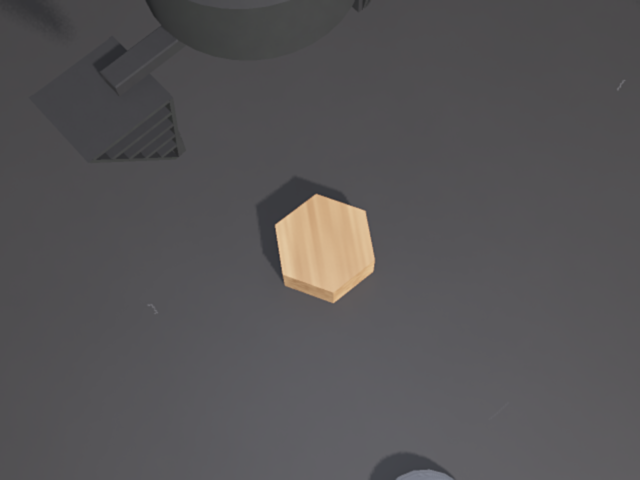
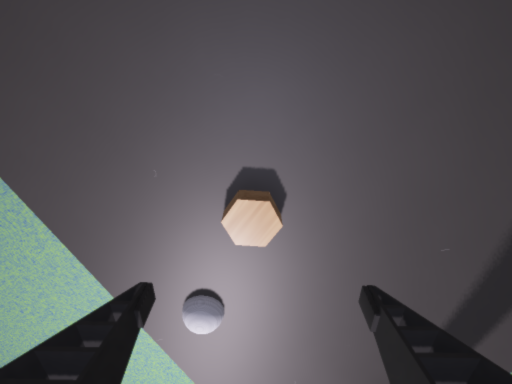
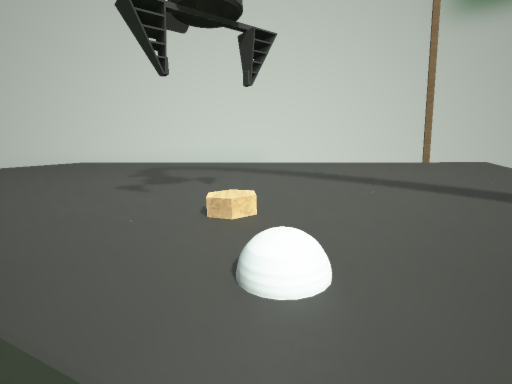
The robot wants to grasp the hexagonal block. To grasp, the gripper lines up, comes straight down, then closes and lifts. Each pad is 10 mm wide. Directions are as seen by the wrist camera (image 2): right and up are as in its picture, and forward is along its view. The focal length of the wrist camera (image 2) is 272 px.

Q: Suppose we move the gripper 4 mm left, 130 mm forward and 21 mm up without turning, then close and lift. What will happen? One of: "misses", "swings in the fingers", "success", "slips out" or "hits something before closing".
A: success
